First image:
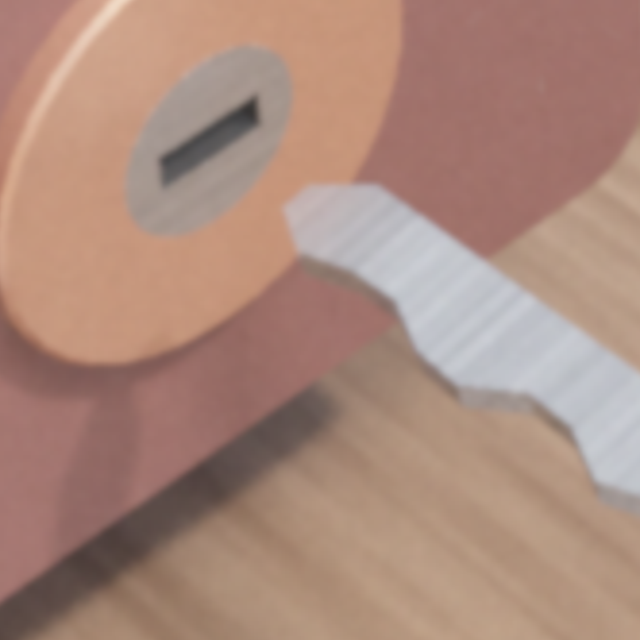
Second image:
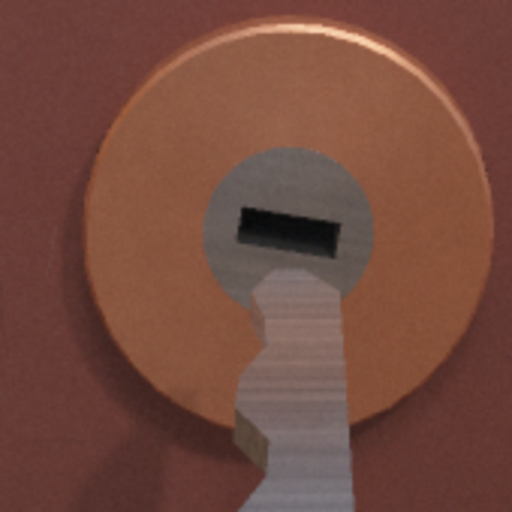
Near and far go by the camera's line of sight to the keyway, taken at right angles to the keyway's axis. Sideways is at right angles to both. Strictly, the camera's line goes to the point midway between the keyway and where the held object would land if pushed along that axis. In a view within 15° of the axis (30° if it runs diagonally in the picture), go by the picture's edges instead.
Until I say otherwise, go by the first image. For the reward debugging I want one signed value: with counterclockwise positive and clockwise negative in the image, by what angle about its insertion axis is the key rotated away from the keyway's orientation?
9°
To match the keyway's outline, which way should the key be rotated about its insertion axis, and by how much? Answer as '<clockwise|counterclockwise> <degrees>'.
clockwise 9
